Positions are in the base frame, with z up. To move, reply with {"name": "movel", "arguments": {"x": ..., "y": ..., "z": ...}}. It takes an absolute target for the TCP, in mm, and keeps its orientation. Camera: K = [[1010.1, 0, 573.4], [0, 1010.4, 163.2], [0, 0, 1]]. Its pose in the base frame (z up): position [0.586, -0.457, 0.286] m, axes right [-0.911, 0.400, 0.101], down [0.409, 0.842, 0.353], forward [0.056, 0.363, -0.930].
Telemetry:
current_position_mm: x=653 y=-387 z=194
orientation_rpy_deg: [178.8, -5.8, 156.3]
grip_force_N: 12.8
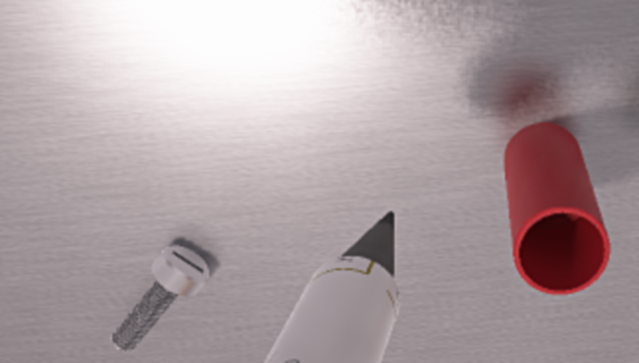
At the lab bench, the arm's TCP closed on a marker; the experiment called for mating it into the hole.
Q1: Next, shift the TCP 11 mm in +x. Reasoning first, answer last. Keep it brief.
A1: Now at x=653 y=-387 z=194
Move by x=11 y=0 z=0
x: 653 + 11 = 664
y: -387 + 0 = -387
z: 194 + 0 = 194
Answer: {"name": "movel", "arguments": {"x": 664, "y": -387, "z": 194}}
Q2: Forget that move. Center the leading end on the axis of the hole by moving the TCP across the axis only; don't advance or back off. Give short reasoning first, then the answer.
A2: Now at x=653 y=-387 z=194
Move by x=-32 y=28 z=0
x: 653 - 32 = 621
y: -387 + 28 = -359
z: 194 + 0 = 194
Answer: {"name": "movel", "arguments": {"x": 621, "y": -359, "z": 194}}
